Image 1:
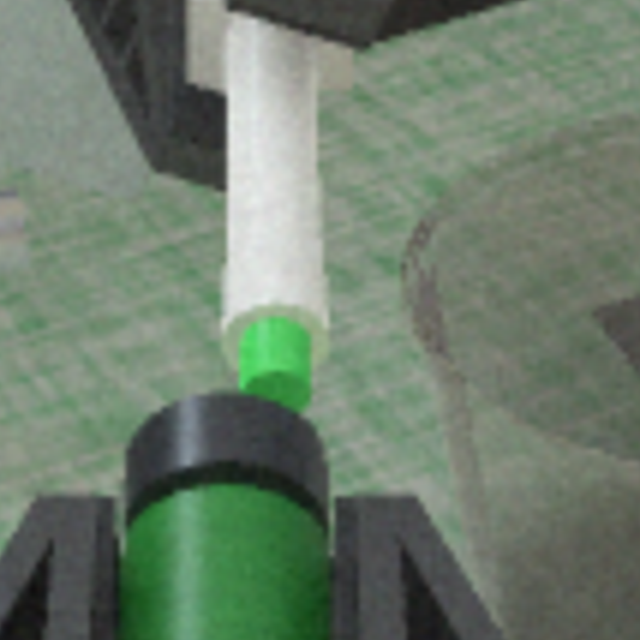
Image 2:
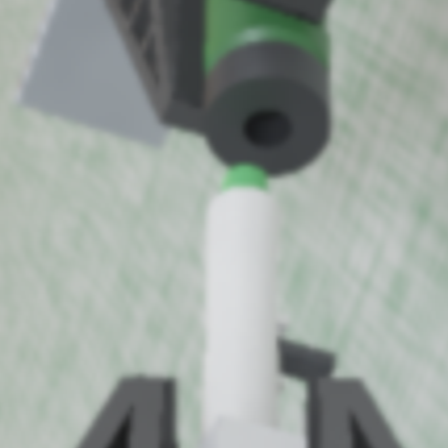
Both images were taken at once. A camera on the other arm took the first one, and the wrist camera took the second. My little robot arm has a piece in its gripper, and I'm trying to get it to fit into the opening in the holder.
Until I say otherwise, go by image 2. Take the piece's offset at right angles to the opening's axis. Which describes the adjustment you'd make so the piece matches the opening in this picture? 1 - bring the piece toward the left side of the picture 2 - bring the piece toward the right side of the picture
2

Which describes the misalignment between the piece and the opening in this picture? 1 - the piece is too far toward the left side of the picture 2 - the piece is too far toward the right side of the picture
1

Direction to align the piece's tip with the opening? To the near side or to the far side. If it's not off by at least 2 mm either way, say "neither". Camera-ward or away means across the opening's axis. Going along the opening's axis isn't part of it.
Near side

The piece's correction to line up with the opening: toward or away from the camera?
Toward
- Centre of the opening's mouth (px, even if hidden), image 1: (225, 464)
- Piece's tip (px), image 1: (276, 395)
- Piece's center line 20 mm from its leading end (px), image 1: (273, 188)
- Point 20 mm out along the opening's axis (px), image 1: (226, 248)
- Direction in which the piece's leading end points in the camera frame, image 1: [-0.05, 0.76, -0.64]
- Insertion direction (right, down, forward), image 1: [-0.05, 0.76, -0.64]
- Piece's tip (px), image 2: (245, 183)
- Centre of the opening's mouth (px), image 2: (267, 128)
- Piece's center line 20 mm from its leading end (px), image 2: (242, 332)
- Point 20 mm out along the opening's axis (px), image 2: (266, 272)
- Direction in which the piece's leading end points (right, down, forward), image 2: [0.05, -0.77, 0.64]
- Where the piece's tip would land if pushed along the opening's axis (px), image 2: (245, 149)
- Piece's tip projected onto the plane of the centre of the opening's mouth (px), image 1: (277, 453)

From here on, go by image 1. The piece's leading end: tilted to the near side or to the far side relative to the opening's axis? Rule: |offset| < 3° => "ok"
ok
